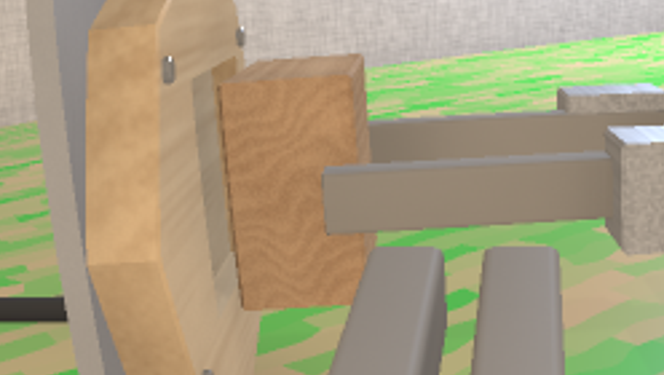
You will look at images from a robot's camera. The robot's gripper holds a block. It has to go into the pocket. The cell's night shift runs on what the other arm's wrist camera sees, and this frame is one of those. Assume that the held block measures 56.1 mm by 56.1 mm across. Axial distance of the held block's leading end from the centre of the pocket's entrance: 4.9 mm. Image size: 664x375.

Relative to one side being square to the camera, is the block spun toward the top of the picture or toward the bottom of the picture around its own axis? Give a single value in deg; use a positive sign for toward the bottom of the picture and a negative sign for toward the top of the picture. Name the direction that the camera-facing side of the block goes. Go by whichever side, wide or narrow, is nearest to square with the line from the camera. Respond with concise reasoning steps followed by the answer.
Across its leading end, its midline runs from (237, 75) to (257, 272)
Square to the camera, that would run from (241, 74) to (254, 276)
So it's rolled about 12° toward the bottom of the picture
Final answer: 12

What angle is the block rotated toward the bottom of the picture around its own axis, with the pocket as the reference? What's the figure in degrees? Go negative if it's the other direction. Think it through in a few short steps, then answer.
Across its leading end, its midline runs from (237, 75) to (257, 272)
Matched to the pocket, that would run from (237, 75) to (257, 272)
So it's rolled about 0°
Final answer: 0

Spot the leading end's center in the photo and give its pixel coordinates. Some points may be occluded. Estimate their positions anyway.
(246, 175)

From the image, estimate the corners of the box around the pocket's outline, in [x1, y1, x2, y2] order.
[190, 55, 255, 319]

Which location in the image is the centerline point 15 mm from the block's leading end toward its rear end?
(301, 172)

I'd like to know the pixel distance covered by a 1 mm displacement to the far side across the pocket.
0.8

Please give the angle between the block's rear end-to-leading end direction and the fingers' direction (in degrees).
0

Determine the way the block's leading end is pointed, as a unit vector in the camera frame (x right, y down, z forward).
[-0.99, 0.06, -0.09]

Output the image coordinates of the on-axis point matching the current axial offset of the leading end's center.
(244, 174)

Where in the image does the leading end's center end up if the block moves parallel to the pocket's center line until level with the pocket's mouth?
(229, 177)
